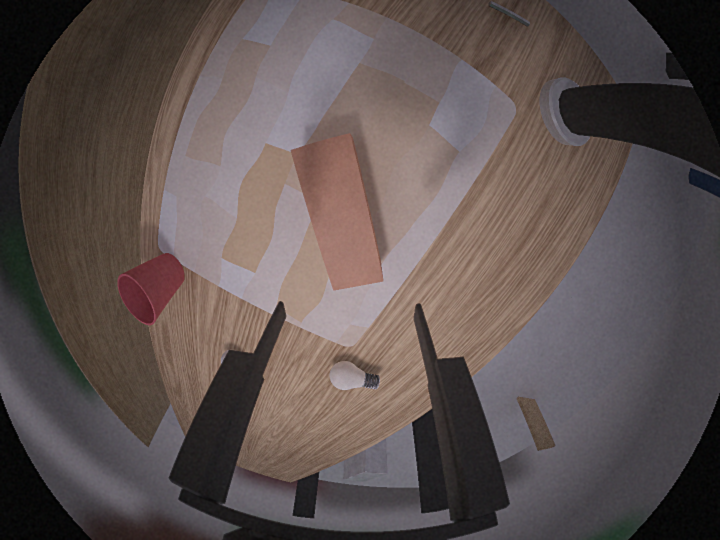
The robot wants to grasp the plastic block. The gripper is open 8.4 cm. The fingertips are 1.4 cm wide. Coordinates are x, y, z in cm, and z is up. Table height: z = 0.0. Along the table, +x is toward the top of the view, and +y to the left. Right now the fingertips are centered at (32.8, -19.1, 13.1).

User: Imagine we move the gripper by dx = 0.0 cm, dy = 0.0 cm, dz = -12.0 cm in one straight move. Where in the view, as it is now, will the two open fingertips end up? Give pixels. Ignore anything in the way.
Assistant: (317, 242) and (394, 242)

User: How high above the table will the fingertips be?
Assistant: 1.1 cm

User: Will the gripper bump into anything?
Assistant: No

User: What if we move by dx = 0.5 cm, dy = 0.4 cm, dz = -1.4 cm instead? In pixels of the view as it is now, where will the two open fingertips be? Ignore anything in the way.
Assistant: (284, 291) and (405, 293)

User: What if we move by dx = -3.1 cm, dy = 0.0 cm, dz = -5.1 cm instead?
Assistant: (306, 302) and (400, 303)
